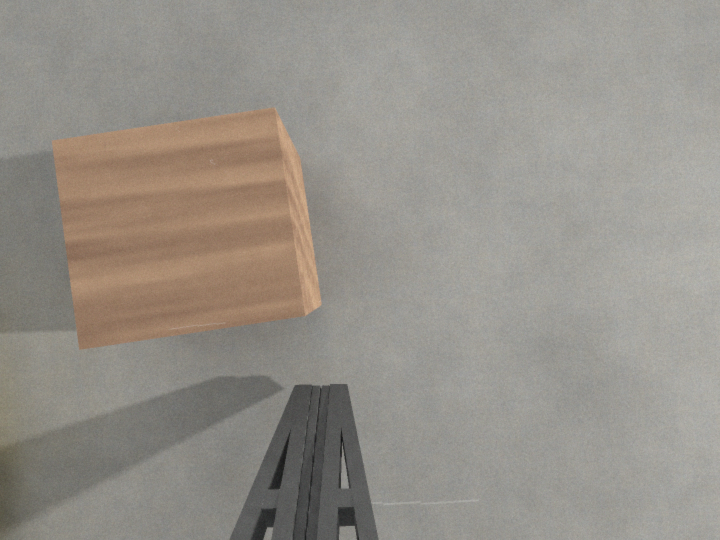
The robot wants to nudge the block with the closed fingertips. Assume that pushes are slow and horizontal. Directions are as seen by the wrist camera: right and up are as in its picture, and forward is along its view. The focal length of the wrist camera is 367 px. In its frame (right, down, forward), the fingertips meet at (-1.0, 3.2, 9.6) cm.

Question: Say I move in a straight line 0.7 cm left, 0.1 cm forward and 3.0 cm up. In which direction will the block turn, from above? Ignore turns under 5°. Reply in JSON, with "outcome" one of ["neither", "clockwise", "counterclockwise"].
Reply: {"outcome": "counterclockwise"}

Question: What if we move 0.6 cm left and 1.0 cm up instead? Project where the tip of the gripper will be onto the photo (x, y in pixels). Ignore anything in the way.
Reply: (300, 354)
